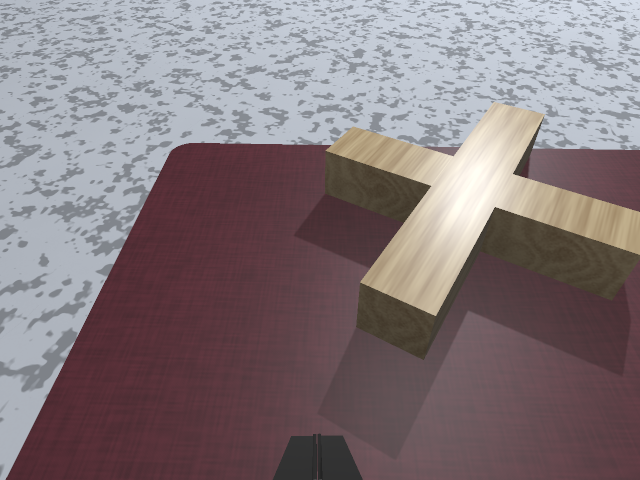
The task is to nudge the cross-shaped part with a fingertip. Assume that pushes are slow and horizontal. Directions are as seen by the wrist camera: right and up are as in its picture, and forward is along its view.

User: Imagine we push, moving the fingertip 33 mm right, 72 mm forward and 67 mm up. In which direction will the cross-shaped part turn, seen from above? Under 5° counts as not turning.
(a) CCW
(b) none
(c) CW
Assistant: c
